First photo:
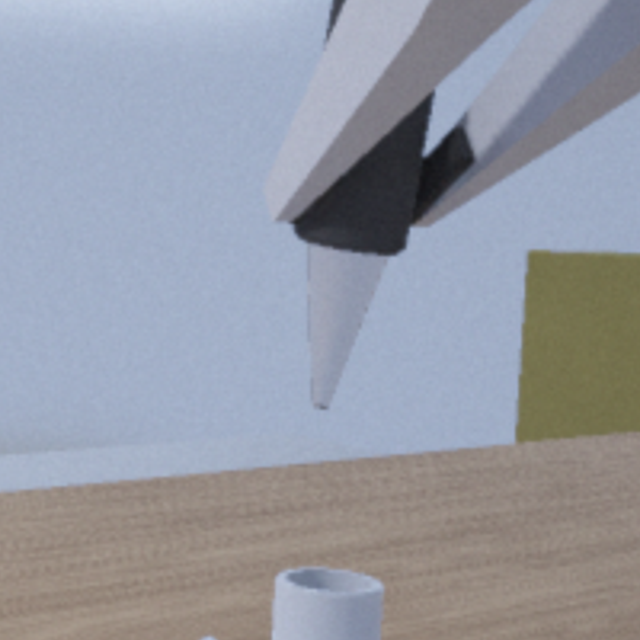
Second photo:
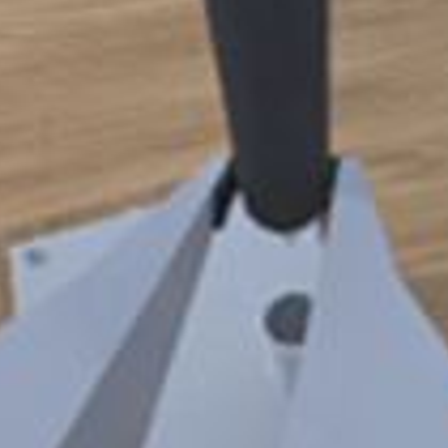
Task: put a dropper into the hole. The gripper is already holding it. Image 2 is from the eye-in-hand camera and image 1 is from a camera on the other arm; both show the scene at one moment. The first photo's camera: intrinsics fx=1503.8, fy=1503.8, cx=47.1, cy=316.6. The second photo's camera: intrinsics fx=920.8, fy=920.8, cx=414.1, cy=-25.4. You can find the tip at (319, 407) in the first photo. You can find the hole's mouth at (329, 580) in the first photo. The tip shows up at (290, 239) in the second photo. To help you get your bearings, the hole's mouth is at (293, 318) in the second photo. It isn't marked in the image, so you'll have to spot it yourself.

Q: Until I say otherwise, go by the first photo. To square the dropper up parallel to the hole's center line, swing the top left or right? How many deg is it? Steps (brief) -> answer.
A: Tip at (319, 407)
30 mm back along its center line: (355, 202)
If it were straight, that would be at (330, 199)
The difference has a component of 25.3 px right
At about 7.14 px/mm, that's 25.3 / 7.14 = 3.5 mm
Its top leans asin(3.5 / 30) = 7° that way, so its tip points left
Answer: left, 7 degrees
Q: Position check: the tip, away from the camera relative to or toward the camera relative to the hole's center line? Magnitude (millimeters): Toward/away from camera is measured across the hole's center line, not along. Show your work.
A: The first photo: tip at (319, 407), hole at (329, 580)
The second photo: tip at (290, 239), hole at (293, 318)
Let g be the gap along the axis, d the offset away from the first photo's camera, and s the offset to the right in the first photo
s ≈ -2.7 mm
In the first photo it looks 24.7 mm out along the axis: 0.97 g + 0.23 d = 24.7
In the second photo it looks 2.2 mm across the axis (right is positive): 0.73 d + 0.68 s = 2.2
Solving: g = 24.2 mm, d = 5.5 mm
Answer: away, 5.5 mm
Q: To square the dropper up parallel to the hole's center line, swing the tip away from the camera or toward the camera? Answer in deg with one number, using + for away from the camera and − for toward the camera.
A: -5
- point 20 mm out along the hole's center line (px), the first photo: (336, 441)
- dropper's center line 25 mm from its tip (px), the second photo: (285, 191)
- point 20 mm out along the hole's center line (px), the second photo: (285, 277)
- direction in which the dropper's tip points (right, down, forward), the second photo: [-0.08, 0.59, 0.81]
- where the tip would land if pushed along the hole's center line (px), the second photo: (298, 292)
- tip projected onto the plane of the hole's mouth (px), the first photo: (310, 569)
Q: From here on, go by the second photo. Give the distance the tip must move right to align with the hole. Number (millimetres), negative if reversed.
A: -2.1
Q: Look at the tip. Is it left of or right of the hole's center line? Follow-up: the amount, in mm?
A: right, 2.1 mm
